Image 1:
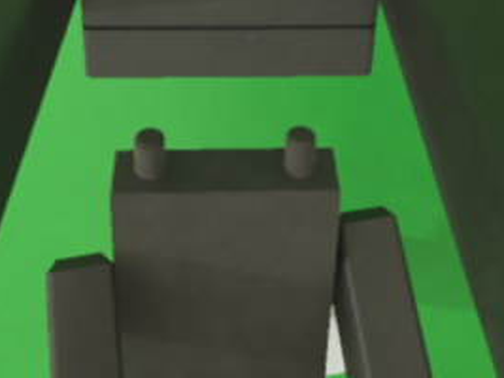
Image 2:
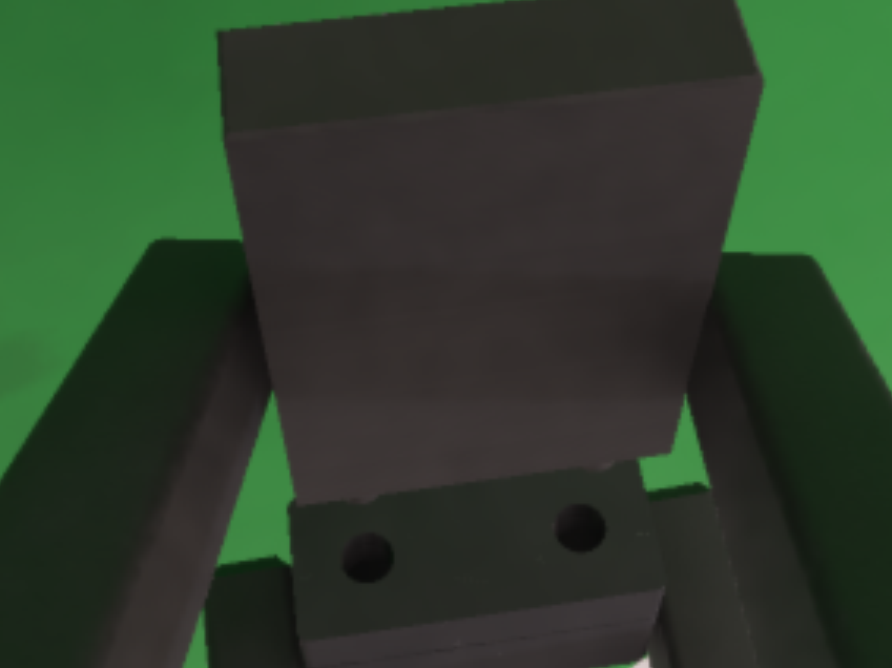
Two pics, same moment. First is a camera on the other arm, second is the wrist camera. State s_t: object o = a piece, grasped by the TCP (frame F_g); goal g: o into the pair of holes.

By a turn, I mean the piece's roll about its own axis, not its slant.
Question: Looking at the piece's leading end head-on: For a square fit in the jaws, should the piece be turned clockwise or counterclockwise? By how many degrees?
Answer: Counterclockwise, 10 deg

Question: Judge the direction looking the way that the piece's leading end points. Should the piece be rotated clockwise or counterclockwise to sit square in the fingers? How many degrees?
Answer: Clockwise, 10 deg
